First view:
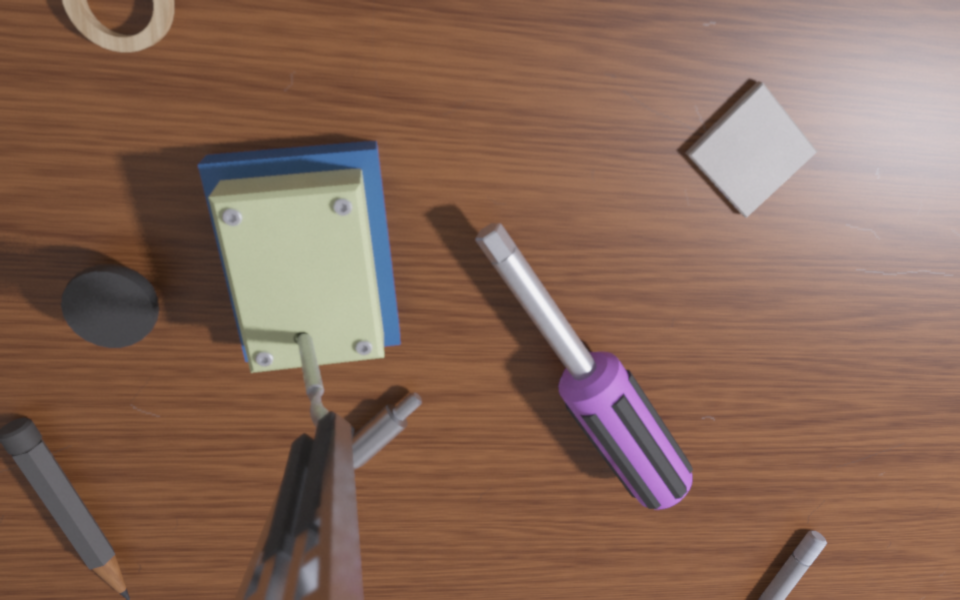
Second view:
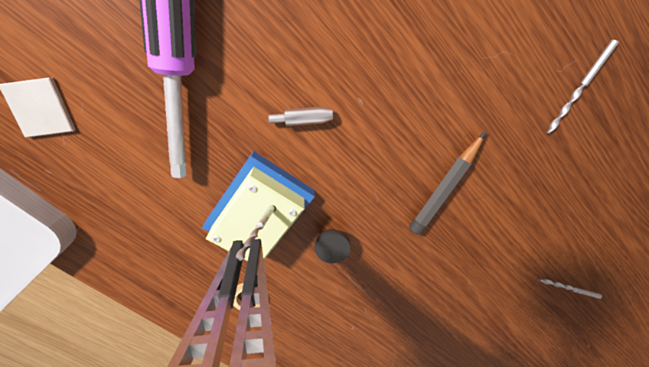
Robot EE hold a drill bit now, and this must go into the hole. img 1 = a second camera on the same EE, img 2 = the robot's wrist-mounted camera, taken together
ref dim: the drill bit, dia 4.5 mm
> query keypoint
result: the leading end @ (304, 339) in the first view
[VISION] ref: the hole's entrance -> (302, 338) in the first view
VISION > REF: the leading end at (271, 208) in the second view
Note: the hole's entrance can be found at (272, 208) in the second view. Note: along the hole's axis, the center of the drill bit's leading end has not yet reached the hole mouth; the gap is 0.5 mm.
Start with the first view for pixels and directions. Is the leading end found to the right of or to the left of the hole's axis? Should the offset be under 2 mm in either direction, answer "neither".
neither

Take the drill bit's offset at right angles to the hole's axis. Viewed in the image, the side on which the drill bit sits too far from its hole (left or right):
Right

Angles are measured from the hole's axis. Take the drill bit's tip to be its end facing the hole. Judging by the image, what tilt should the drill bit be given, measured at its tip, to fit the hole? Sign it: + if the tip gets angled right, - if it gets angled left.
10°
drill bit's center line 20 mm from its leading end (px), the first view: (311, 374)
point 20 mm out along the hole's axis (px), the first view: (295, 373)
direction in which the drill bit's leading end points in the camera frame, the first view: [-0.31, -0.44, 0.84]
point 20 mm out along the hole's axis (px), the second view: (269, 224)
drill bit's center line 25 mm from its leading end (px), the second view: (261, 223)
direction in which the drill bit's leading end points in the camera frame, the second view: [0.08, -0.29, 0.95]
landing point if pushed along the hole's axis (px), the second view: (271, 207)
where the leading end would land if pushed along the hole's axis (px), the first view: (304, 338)
